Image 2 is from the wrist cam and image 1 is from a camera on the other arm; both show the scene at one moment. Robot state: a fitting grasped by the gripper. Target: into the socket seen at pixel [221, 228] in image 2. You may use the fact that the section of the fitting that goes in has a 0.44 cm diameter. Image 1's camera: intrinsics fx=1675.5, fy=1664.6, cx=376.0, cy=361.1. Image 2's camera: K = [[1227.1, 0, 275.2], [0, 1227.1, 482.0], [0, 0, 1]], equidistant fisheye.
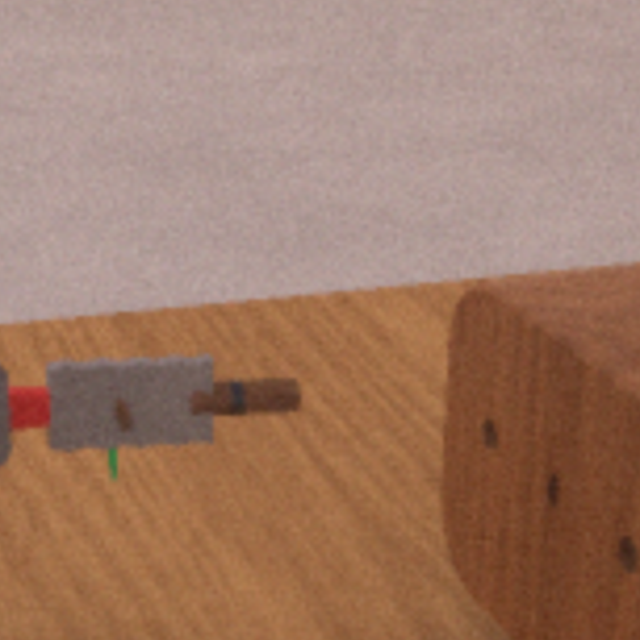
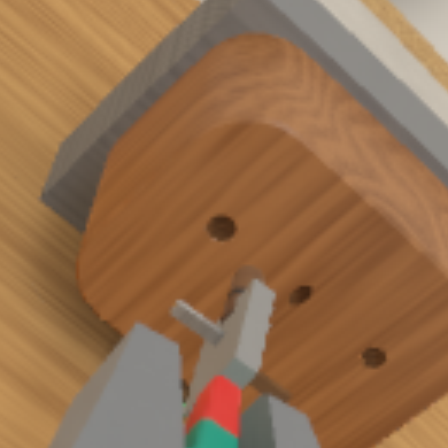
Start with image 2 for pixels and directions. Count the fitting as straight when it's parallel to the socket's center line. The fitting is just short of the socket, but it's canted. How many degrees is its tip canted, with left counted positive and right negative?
-5°

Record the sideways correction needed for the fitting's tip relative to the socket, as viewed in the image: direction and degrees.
Left, 5°

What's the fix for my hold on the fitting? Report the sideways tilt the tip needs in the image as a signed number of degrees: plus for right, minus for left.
-5°

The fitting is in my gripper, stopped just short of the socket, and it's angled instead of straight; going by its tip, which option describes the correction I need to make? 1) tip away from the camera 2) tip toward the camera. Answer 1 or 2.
2

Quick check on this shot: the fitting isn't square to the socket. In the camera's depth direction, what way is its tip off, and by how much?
Away from the camera, 7°

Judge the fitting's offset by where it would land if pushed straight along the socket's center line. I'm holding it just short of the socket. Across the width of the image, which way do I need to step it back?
To the left.

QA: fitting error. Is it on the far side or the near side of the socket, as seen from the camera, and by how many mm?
Near side, 8 mm

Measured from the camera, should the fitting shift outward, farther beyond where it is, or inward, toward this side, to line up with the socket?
Outward
